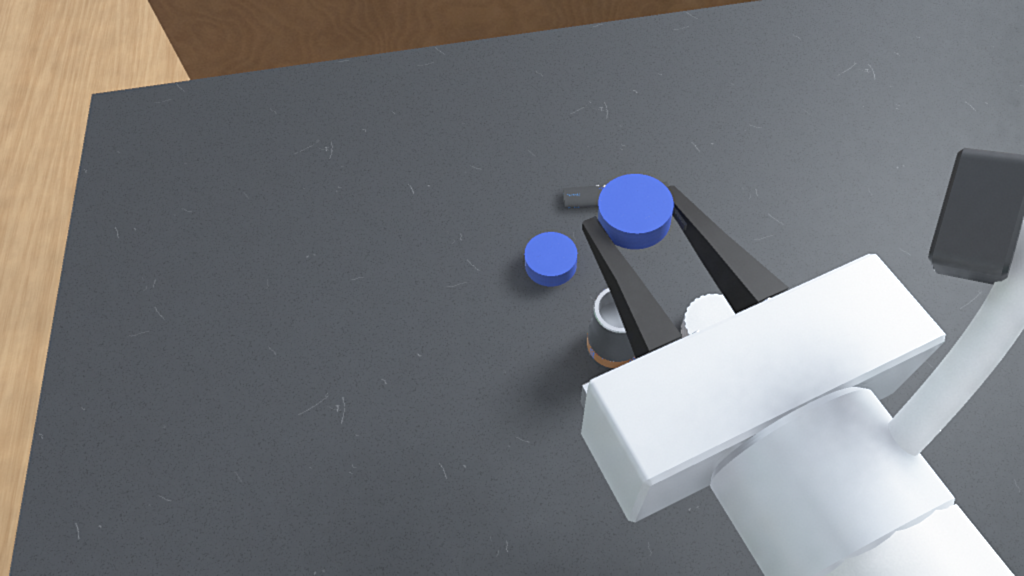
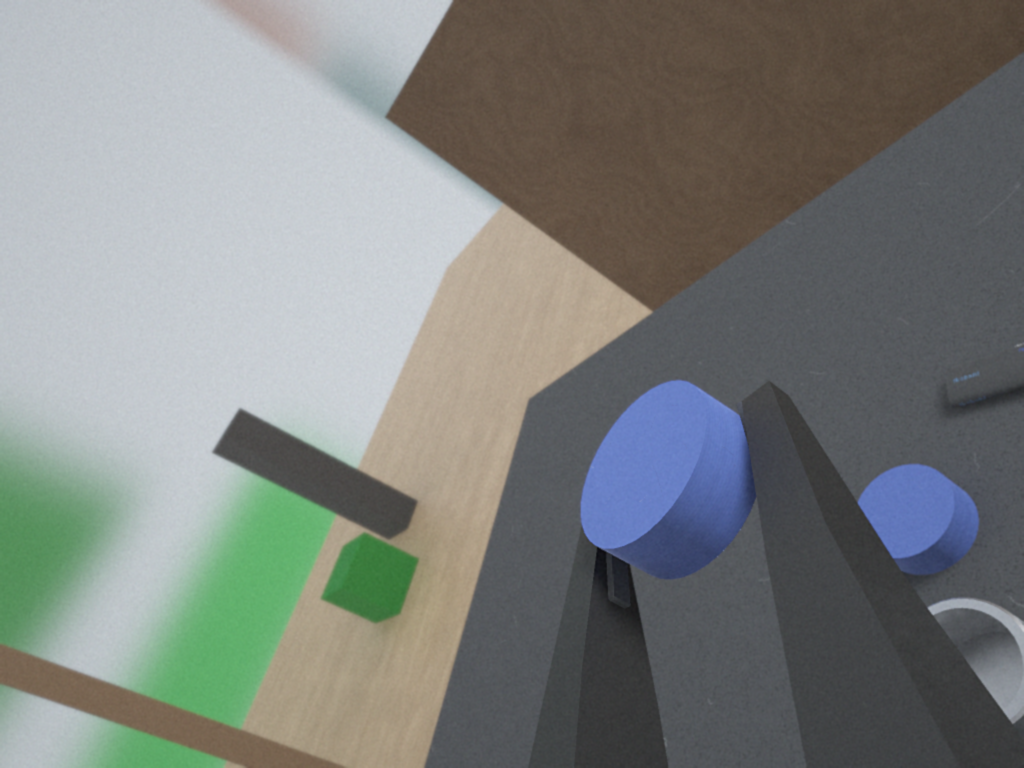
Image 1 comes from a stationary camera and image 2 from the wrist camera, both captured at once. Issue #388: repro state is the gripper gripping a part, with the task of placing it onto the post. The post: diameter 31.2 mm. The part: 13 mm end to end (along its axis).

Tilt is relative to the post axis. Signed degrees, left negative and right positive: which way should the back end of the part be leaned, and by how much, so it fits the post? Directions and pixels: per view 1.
+2.2°
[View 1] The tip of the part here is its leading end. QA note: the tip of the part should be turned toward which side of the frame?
Left
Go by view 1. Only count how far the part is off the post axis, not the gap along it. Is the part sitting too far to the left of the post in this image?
Yes
